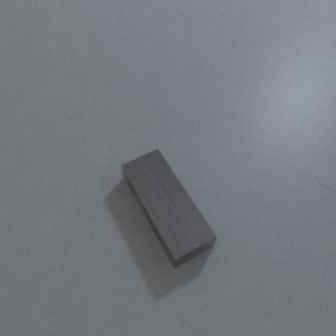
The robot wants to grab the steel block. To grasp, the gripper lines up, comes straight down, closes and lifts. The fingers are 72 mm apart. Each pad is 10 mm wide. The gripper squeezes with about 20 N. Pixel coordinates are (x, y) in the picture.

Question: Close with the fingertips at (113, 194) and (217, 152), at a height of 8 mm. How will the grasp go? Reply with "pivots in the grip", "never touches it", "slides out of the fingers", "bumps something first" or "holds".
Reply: holds
